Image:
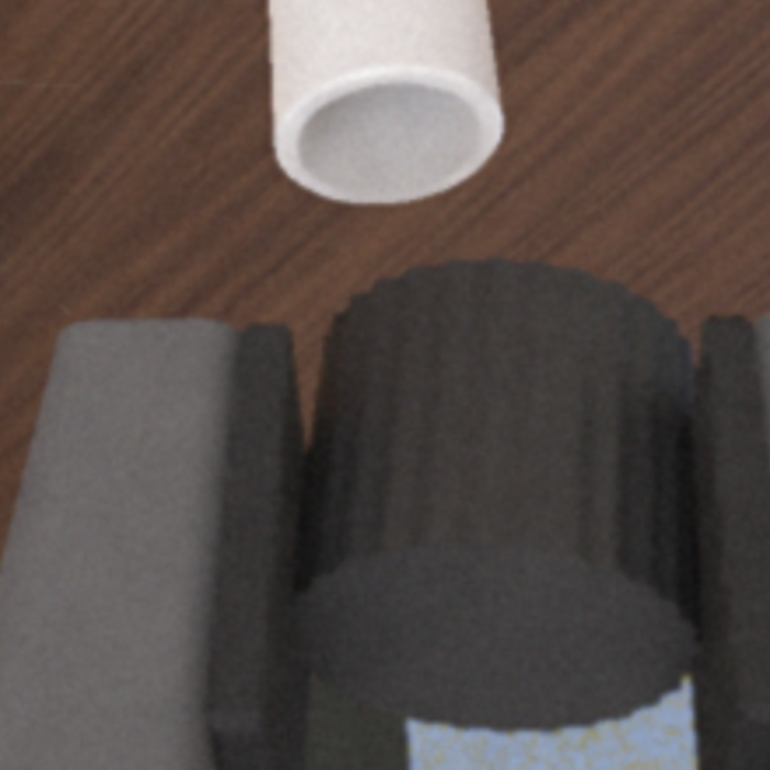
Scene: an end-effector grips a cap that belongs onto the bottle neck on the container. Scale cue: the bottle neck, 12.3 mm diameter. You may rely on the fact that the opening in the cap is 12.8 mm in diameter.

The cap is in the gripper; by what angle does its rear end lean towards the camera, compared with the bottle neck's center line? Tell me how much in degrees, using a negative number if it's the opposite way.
1
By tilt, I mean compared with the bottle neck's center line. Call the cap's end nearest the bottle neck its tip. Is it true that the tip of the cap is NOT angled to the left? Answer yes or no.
yes
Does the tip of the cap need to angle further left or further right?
Further left
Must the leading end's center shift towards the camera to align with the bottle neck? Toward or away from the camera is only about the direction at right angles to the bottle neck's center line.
yes
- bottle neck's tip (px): (389, 140)
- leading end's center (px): (509, 363)
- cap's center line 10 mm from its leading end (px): (496, 569)
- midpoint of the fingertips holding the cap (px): (498, 433)
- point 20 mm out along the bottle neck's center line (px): (421, 507)
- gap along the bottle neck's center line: 13.2 mm
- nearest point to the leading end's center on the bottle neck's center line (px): (409, 370)
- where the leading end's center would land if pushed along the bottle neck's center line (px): (480, 135)
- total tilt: 10°
